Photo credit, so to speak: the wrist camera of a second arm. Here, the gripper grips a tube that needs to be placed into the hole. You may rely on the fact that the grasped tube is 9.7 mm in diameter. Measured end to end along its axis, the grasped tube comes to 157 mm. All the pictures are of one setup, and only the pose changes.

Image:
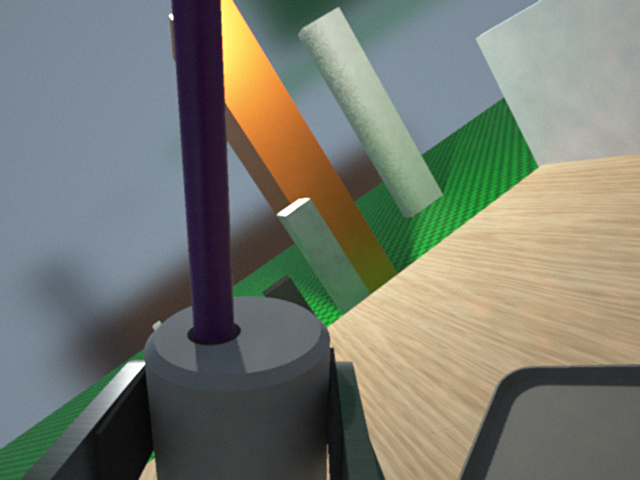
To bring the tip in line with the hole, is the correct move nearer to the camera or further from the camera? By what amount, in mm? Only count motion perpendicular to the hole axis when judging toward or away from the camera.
0.0 mm
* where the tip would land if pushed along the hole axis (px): (214, 332)
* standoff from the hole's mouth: 0.2 mm

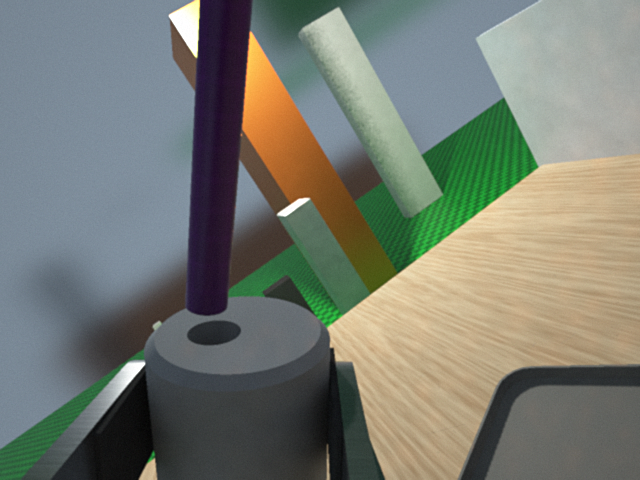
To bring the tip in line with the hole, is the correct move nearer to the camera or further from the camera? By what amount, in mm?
further, 1.8 mm
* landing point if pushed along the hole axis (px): (208, 336)
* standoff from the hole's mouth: 8.1 mm

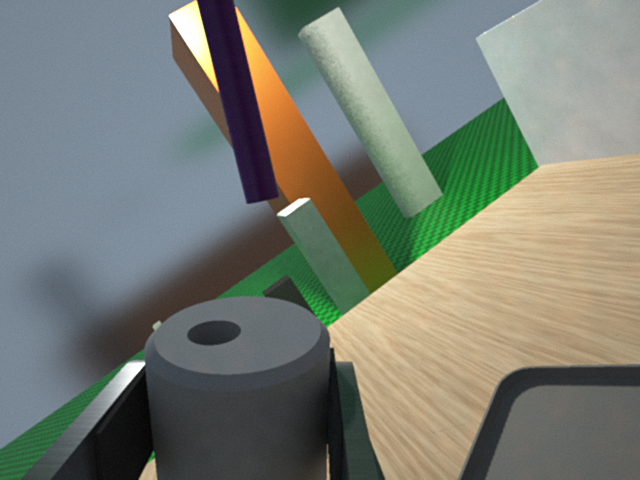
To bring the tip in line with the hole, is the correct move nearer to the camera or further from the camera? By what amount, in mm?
nearer, 25.0 mm
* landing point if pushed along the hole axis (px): (264, 290)
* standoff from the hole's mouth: 27.6 mm

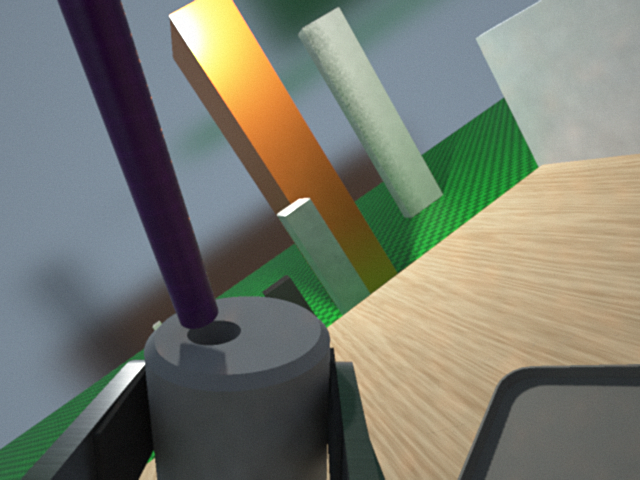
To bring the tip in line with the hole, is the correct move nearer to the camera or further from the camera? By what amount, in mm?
nearer, 3.3 mm
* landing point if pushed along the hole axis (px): (199, 327)
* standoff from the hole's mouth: 3.3 mm

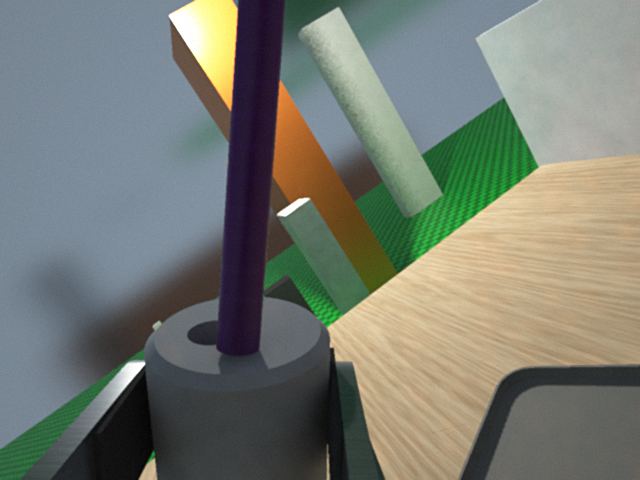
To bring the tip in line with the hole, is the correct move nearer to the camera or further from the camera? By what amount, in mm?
further, 10.3 mm
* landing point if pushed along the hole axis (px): (238, 351)
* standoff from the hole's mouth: 1.0 mm

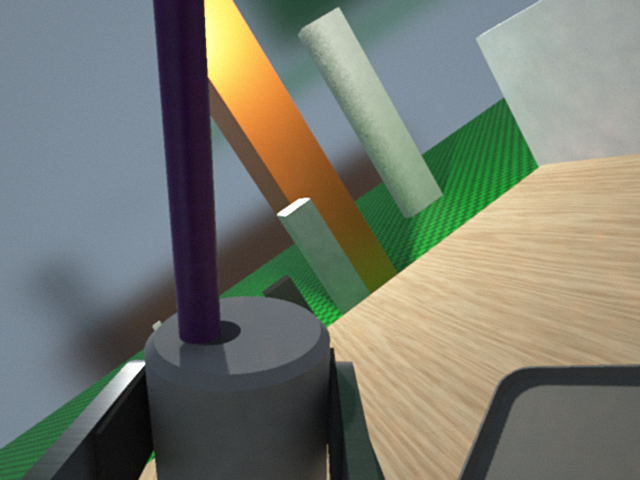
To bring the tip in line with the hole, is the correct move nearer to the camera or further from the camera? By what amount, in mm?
further, 2.5 mm
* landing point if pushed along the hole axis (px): (200, 338)
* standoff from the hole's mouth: 1.3 mm

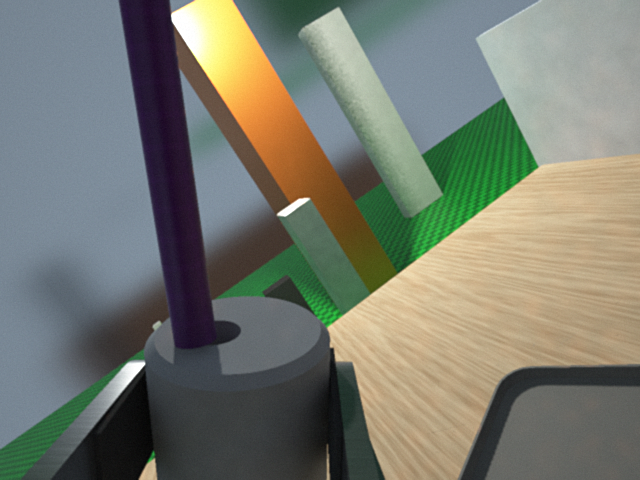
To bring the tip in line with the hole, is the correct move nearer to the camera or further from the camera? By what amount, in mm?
further, 4.2 mm
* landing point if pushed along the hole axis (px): (195, 342)
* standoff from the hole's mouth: 0.7 mm

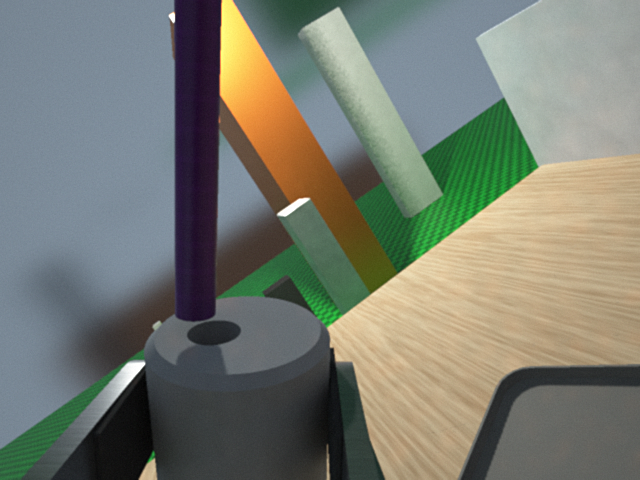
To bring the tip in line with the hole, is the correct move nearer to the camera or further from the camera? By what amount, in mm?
nearer, 3.0 mm
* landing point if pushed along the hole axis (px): (196, 328)
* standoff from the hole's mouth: 4.1 mm
